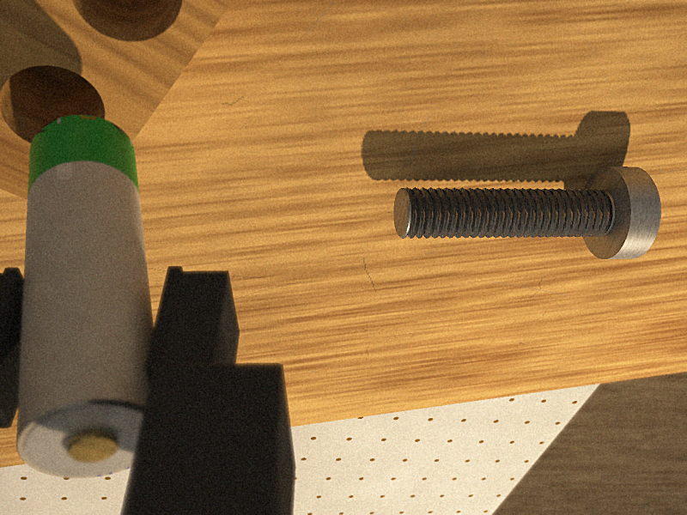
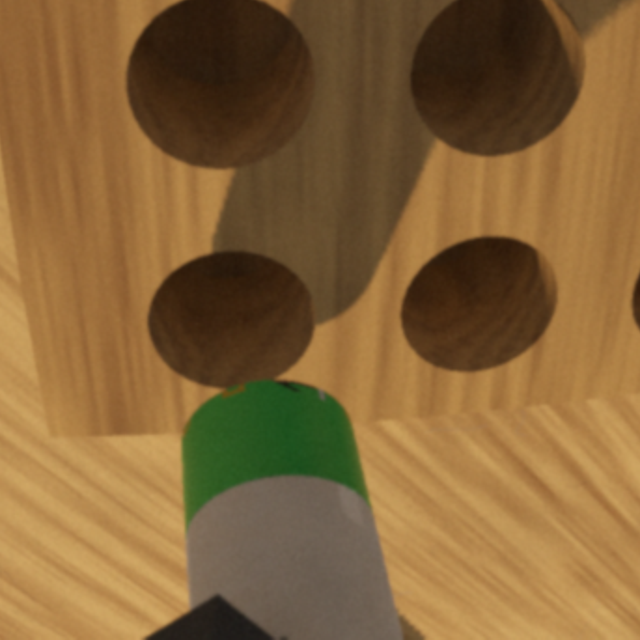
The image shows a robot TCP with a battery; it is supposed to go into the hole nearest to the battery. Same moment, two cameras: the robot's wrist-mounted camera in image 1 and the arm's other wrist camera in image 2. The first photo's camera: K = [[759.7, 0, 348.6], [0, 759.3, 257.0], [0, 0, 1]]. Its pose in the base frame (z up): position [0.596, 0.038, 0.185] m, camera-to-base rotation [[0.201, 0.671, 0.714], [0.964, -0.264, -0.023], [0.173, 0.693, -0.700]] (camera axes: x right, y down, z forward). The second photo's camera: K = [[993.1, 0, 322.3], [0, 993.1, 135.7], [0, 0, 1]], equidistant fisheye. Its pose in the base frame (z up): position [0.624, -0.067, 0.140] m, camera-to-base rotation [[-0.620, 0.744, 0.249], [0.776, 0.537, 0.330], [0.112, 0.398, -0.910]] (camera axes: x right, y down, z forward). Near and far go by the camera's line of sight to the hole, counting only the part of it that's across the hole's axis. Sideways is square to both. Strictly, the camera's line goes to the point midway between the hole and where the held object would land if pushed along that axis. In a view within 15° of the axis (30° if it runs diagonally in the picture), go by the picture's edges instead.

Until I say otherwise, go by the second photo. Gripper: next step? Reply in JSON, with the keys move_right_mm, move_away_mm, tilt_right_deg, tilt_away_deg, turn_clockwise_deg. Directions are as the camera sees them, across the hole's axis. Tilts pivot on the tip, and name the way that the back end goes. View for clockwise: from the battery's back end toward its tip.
{"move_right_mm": -3.2, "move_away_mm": -6.8, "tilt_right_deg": -1, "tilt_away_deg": -5, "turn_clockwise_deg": 0}
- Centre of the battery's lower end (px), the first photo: (83, 155)
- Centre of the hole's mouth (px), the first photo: (53, 109)
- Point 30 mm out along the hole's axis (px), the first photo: (37, 195)
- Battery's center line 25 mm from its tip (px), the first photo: (86, 236)
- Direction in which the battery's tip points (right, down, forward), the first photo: [-0.25, -0.70, 0.66]
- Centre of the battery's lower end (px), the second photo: (267, 440)
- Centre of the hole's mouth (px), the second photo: (231, 323)
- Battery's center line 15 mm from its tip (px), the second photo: (280, 535)
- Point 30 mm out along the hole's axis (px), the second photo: (242, 480)
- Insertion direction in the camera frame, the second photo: [-0.11, -0.40, 0.91]
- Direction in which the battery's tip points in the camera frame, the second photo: [-0.14, -0.47, 0.87]
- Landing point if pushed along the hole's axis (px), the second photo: (259, 362)
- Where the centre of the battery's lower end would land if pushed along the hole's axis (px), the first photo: (88, 112)
